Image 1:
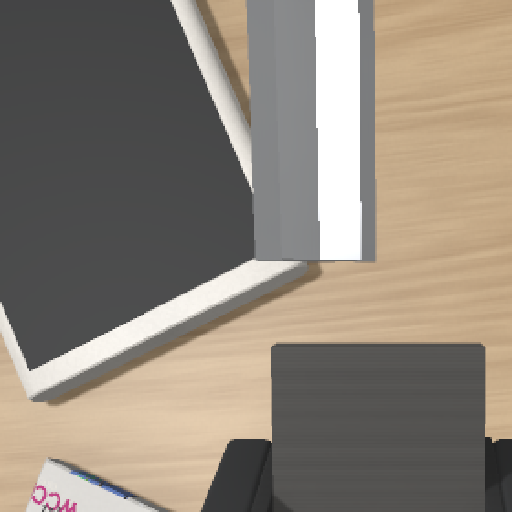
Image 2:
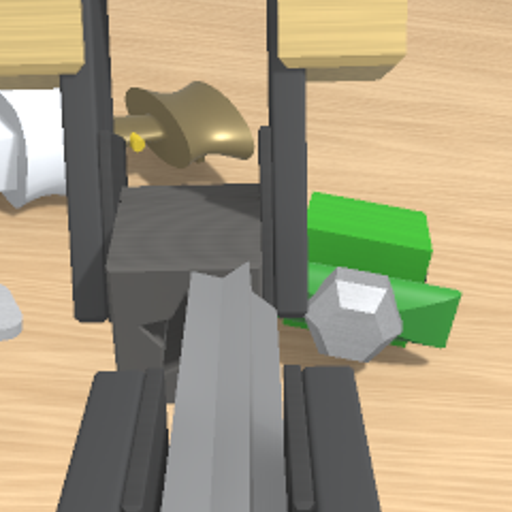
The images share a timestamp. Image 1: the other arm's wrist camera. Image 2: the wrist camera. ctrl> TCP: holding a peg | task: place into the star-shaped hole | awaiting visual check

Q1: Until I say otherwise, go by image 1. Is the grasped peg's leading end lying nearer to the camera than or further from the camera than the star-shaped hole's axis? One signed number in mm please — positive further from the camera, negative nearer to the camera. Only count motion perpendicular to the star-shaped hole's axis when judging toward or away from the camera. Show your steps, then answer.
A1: Image 1: tip at (317,260), star-shaped hole at (381,350)
Image 2: tip at (228,303), star-shaped hole at (188,338)
Let g be the gap along the axis, d the offset away from image 1's camera, and s the offset to the right in image 1
s ≈ -5.2 mm
In image 1 it looks 6.9 mm out along the axis: 1.0 g - 0.07 d = 6.9
In image 2 it looks -3.9 mm out along the axis: 0.49 g + 0.86 d + 0.15 s = -3.9
Solving: g = 6.4 mm, d = -7.3 mm
=> -7.3
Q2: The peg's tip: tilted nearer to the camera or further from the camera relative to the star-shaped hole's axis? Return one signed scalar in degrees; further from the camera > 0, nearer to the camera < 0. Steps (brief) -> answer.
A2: Tip at (317,260)
10 mm back along its center line: (314,123)
If it were straight, that would be at (315,126)
The difference has a component of 4.8 px nearer to the camera
At about 3.87 px/mm, that's 4.8 / 3.87 = 1.2 mm
Its rear end leans asin(1.2 / 10) = 7° that way, so its tip points further from the camera
=> 7
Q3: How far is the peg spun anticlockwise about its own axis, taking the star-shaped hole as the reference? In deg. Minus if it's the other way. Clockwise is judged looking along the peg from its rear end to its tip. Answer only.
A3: -27
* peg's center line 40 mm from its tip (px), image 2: (220,495)
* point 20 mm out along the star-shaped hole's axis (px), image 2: (181,439)
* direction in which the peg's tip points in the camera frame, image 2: [0.00, -0.50, 0.87]
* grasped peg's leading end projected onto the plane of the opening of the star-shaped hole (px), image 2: (228,276)
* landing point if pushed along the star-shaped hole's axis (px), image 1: (318,343)
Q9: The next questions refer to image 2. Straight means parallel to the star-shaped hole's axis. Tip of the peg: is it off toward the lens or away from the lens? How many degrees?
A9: Away from the lens, 7°
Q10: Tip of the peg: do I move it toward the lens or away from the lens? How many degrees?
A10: Toward the lens, 7°
